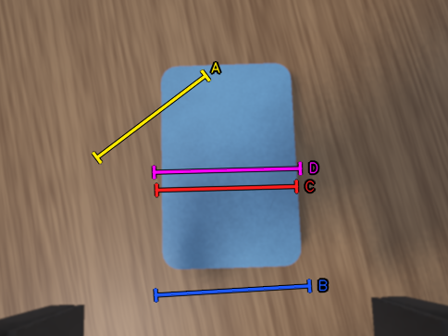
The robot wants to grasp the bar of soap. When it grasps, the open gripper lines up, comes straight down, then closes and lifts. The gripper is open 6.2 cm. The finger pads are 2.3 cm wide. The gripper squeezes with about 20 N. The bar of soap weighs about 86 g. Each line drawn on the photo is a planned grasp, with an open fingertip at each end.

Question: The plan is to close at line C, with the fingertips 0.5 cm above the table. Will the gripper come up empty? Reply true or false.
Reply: false
